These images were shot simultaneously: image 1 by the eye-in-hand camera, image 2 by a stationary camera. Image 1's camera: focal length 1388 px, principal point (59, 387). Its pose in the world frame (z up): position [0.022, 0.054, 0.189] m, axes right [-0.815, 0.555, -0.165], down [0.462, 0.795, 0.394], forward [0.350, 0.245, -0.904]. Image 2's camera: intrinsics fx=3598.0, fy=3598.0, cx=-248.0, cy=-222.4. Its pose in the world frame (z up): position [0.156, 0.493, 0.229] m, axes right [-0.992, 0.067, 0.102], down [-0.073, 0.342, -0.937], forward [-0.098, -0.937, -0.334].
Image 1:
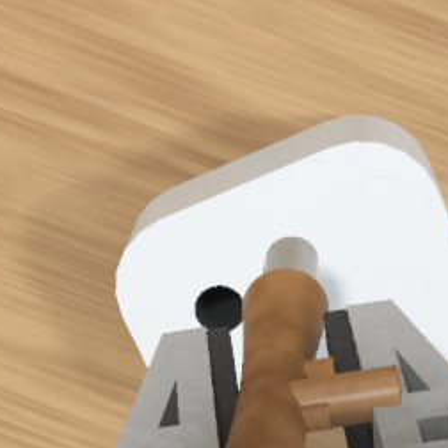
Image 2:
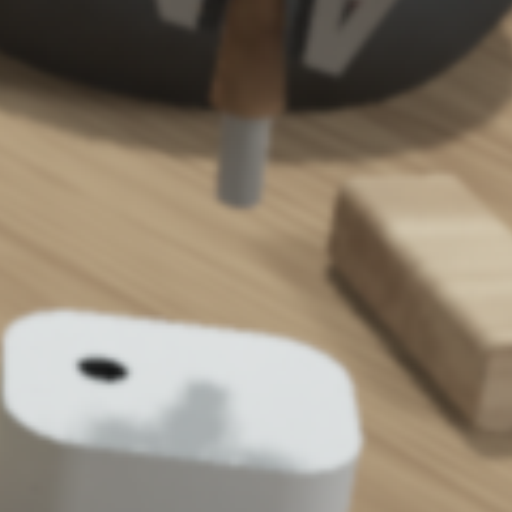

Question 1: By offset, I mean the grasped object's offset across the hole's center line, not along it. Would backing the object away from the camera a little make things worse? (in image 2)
Yes
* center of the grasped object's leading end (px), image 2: (238, 197)
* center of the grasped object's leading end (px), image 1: (291, 259)
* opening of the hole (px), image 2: (102, 369)

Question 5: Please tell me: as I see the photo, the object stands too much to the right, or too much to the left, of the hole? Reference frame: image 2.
Too much to the right

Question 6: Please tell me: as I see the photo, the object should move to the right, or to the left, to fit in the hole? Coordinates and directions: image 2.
To the left
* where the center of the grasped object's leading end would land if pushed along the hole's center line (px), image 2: (213, 349)
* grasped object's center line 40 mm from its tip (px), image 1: (268, 431)
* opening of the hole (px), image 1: (219, 309)
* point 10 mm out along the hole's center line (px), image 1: (215, 336)

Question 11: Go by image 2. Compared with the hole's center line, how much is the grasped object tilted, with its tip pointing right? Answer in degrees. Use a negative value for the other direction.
3

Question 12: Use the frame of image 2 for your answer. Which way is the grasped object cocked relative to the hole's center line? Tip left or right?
right
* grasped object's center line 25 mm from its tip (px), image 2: (255, 17)
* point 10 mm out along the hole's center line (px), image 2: (113, 297)

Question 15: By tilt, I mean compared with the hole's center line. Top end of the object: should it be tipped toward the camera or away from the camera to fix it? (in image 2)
away
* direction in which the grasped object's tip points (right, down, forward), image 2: [-0.03, 0.92, 0.38]
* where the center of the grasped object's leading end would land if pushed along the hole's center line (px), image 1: (294, 207)

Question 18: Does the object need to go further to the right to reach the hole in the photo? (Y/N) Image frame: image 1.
N
